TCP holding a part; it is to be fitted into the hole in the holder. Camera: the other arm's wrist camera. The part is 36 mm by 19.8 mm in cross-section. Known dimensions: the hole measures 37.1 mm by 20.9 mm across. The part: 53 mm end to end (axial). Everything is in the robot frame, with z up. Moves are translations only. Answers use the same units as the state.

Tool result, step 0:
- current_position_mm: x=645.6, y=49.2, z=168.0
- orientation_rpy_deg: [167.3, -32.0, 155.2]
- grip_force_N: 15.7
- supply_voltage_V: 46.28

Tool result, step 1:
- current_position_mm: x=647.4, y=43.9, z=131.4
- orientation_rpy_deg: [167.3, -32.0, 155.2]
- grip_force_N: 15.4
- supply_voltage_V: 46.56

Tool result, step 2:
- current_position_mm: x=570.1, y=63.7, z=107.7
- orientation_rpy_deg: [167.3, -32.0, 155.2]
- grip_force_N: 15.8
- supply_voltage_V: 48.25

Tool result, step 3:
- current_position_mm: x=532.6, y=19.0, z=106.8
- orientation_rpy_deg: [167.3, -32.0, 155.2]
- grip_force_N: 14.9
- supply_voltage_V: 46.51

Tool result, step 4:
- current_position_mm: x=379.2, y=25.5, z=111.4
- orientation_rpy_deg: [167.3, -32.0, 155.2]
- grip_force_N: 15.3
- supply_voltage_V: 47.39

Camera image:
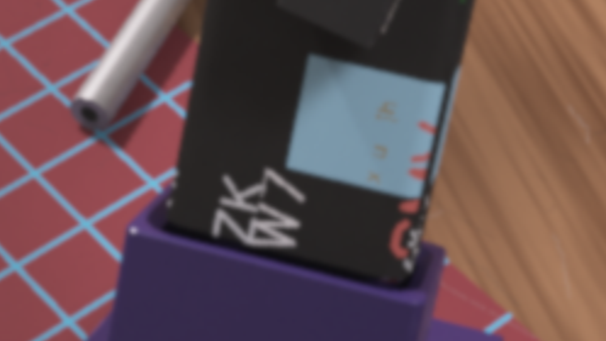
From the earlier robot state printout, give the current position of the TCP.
x=379.2, y=25.5, z=111.4
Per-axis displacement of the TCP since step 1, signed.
x=-268.2, y=-18.4, z=-20.0
